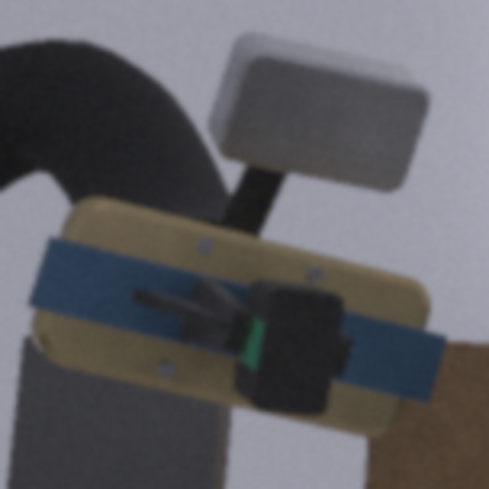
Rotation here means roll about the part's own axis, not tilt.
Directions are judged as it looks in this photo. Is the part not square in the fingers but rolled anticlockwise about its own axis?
yes
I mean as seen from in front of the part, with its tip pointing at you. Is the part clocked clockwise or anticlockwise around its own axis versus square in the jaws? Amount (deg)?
7.2 deg anticlockwise
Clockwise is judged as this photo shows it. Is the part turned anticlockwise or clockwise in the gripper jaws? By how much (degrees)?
7.2 deg anticlockwise
